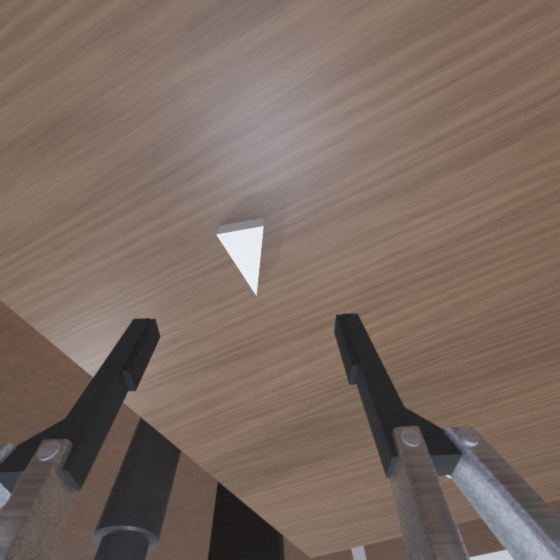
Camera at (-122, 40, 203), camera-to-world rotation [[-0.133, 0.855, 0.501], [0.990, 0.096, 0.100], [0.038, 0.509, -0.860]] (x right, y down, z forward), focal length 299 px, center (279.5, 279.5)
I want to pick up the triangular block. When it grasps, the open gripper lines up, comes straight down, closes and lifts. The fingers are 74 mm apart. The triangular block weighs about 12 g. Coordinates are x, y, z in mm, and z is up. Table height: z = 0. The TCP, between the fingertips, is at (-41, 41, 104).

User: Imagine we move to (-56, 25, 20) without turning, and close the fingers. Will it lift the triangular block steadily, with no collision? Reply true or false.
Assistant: false

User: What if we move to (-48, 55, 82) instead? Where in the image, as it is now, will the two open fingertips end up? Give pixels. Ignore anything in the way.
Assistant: (201, 287) and (357, 284)

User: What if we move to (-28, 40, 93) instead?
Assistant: (165, 333) and (322, 329)

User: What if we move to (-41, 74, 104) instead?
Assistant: (238, 333) and (408, 329)

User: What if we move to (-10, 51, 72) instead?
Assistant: (197, 334) and (328, 330)

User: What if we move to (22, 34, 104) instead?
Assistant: (152, 419) and (294, 414)

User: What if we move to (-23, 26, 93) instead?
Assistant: (134, 339) and (290, 335)

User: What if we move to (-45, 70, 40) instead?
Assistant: (239, 257) and (361, 255)
